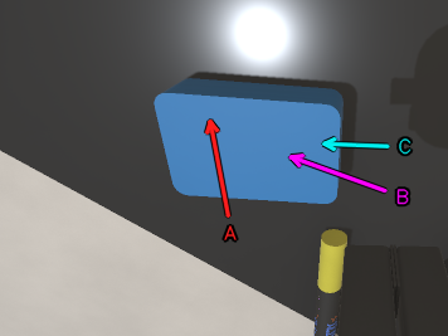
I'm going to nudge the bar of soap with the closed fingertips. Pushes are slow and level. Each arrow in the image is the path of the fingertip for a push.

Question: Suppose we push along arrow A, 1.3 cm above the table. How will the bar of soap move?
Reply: It slides, and turns clockwise by about 35° (seen from above).

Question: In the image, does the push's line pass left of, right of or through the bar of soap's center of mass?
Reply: Left of it
